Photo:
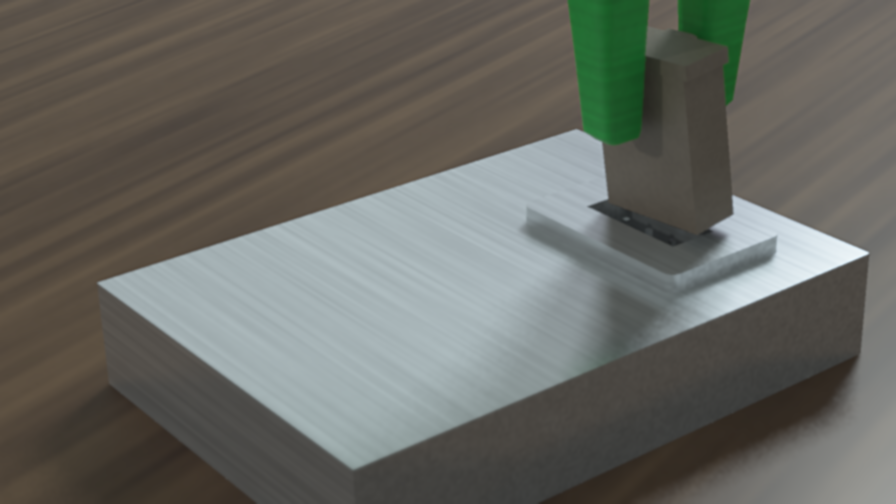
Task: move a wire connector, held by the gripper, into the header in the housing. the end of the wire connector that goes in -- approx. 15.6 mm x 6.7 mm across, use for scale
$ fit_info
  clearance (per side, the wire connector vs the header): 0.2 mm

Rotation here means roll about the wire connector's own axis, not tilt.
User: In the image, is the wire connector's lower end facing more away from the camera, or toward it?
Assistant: Away
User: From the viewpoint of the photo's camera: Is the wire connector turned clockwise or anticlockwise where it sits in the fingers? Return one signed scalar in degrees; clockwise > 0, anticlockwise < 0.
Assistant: -2
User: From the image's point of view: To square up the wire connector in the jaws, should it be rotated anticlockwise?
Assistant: No
